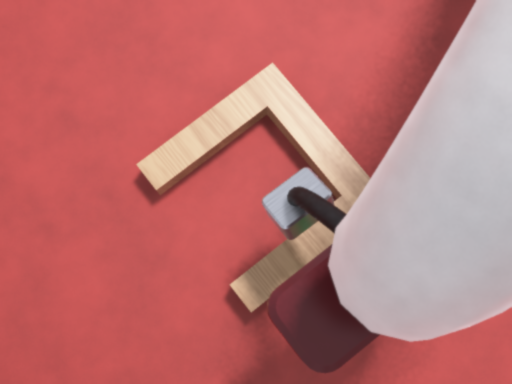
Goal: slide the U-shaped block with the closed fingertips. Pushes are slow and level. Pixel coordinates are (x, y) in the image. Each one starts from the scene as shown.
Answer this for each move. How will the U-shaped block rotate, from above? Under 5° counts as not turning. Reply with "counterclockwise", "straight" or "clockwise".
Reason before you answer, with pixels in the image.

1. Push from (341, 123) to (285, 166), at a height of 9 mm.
Center of mass: (275, 174)
Looking along the push, its line passes 1 mm right of the center of mass.
That leaves almost no lever to turn it.
Answer: straight

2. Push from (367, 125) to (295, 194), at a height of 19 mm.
Center of mass: (275, 174)
Looking along the push, its line passes 26 mm left of the center of mass.
Pushing on the left turns it clockwise.
Answer: clockwise

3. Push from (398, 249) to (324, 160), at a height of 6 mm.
Center of mass: (275, 174)
Looking along the push, its line passes 44 mm right of the center of mass.
Pushing on the right turns it counterclockwise.
Answer: counterclockwise
